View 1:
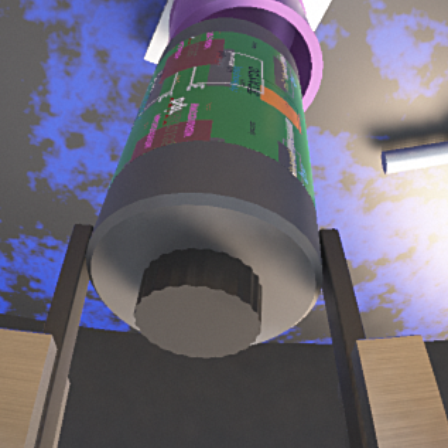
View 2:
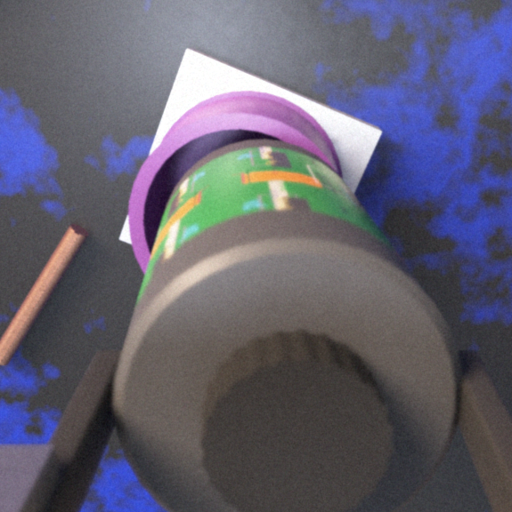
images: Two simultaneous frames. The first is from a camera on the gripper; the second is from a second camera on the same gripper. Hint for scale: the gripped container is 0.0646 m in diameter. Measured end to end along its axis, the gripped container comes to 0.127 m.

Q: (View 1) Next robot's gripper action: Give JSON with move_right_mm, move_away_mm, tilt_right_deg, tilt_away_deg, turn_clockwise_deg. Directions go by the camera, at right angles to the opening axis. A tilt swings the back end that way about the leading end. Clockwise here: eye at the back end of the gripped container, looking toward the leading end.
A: {"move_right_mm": 8.2, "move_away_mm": 1.5, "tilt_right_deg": 5, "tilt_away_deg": 0, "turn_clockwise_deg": 0}
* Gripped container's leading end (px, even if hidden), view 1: (227, 83)
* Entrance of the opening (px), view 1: (243, 71)
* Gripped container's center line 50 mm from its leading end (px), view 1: (219, 148)
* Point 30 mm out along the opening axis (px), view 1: (247, 104)
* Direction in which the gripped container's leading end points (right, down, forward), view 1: [0.10, -0.53, 0.84]
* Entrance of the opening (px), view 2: (238, 225)
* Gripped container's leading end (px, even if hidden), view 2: (261, 237)
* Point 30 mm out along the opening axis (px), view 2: (232, 250)
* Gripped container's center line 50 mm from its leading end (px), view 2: (270, 289)
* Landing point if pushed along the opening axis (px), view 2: (262, 226)
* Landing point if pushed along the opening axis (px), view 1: (226, 70)
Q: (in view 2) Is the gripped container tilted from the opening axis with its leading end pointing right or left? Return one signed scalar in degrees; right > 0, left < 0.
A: -4
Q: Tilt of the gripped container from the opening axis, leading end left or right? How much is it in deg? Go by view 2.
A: Left, 4 degrees
